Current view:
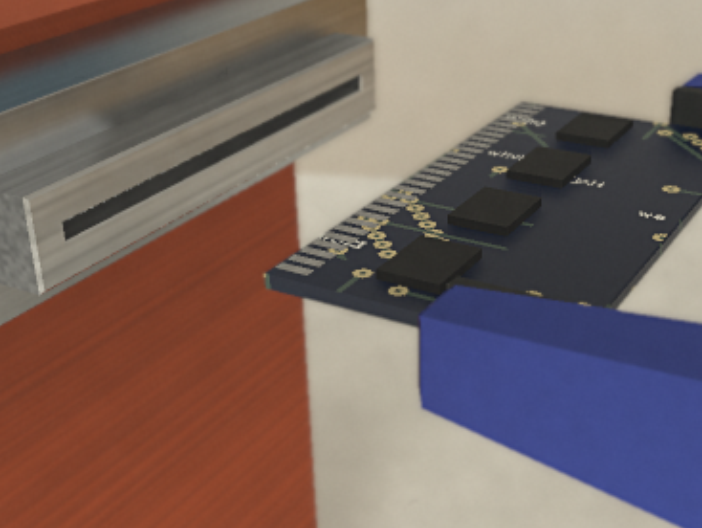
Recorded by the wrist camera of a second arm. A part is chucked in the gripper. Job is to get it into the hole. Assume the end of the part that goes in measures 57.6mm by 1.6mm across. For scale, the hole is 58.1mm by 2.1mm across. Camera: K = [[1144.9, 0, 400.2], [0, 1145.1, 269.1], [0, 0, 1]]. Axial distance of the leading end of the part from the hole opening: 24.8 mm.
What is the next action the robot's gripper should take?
It's lined up and straight, so guide it straight in.
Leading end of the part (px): [414, 178]
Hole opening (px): [237, 145]
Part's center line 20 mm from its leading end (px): [581, 210]
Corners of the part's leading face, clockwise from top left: [268, 269], [517, 102], [517, 114], [269, 284]
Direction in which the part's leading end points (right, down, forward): [-0.87, -0.21, 0.45]
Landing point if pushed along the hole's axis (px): [237, 144]
